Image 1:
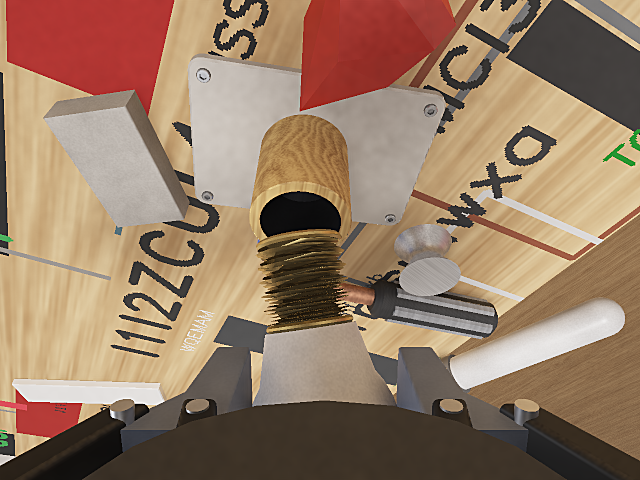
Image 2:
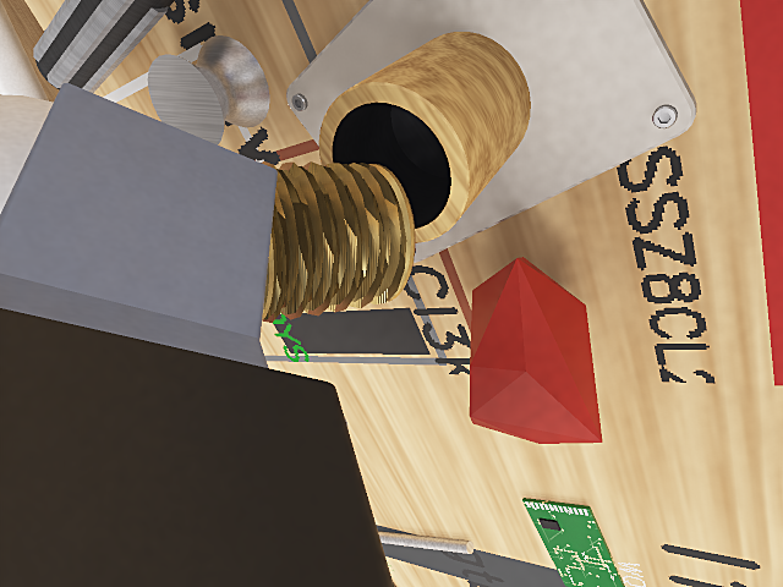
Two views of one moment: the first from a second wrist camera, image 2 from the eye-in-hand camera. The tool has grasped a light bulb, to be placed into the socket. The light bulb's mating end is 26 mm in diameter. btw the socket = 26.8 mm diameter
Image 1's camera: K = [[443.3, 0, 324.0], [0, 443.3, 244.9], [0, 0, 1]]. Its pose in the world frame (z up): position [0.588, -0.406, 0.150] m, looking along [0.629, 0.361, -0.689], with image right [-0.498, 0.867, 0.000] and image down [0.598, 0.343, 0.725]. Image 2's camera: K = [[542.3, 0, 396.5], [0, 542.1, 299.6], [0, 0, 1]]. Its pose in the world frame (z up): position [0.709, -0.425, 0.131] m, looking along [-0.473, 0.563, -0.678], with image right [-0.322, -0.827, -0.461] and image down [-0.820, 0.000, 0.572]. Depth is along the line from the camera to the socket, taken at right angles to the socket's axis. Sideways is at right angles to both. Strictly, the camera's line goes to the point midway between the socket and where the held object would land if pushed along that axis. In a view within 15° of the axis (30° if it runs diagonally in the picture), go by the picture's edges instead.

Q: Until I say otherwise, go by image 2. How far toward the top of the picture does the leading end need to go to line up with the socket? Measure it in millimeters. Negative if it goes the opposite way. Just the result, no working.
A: 7.4
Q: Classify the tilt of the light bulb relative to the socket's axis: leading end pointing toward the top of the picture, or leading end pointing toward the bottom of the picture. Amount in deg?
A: Down, 33 deg
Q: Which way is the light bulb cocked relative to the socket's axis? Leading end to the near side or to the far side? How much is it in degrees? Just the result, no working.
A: Near side, 11 deg
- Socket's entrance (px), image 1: (300, 222)
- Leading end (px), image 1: (298, 238)
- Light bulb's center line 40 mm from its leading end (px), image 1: (317, 378)
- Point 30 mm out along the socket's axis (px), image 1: (296, 296)
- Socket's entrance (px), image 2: (389, 170)
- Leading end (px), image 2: (378, 234)
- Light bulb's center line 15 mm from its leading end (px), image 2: (302, 240)
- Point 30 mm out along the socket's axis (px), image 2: (301, 246)
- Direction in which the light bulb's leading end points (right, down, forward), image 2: [0.84, -0.13, 0.52]
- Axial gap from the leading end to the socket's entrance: 14.7 mm
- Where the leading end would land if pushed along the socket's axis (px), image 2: (414, 198)
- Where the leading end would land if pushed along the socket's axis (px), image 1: (300, 205)
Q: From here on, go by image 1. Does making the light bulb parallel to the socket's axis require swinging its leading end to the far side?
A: Yes
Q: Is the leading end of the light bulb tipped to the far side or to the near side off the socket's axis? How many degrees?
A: Near side, 33 deg
